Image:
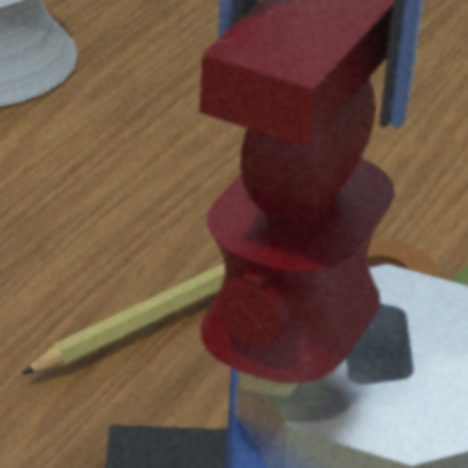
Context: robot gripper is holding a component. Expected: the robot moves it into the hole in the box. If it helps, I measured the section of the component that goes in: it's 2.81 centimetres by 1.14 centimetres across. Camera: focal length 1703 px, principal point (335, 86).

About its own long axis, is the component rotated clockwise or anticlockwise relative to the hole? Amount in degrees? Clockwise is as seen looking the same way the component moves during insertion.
26° clockwise

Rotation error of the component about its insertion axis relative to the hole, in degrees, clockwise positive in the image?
+26

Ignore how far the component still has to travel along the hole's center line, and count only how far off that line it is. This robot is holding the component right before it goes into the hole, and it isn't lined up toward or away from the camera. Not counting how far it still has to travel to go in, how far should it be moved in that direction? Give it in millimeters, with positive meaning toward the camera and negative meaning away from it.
-11 mm

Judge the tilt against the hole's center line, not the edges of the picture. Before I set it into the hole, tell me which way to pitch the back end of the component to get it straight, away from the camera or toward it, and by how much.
Away from the camera by 2°

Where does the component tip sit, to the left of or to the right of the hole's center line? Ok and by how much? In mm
20 mm left
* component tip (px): (287, 360)
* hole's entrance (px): (377, 340)
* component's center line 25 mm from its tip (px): (296, 271)
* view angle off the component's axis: 49°
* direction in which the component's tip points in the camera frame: [-0.09, 0.85, 0.52]
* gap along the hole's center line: 1 mm
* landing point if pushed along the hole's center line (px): (287, 363)
